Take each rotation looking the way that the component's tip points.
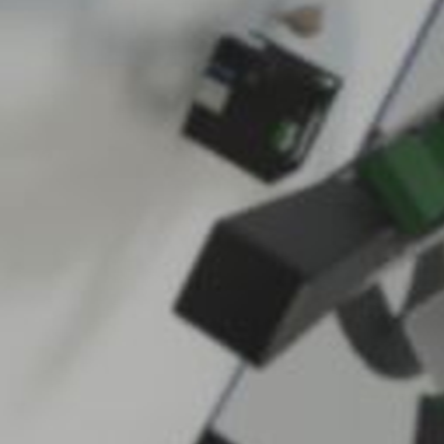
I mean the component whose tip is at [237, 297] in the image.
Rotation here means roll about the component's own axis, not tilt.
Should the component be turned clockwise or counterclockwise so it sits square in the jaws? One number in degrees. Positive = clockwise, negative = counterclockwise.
-25
